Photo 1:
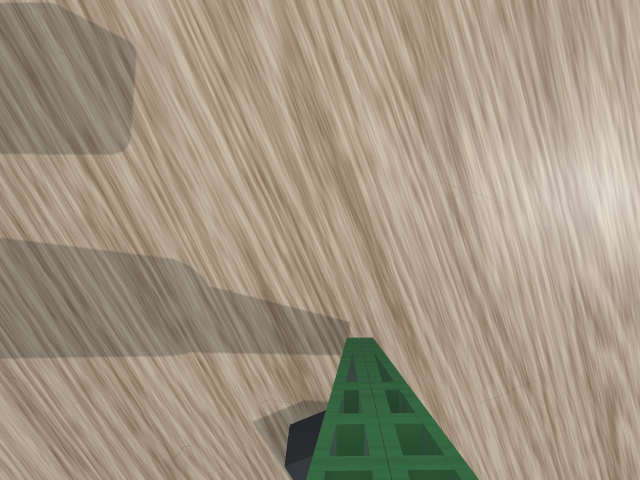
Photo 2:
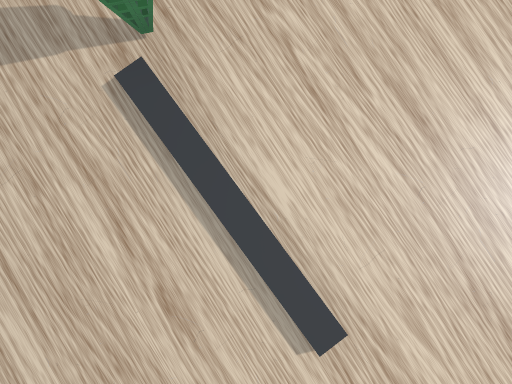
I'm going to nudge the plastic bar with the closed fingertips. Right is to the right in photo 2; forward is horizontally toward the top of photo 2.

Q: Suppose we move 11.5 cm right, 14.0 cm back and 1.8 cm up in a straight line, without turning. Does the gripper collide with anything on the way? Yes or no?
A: No
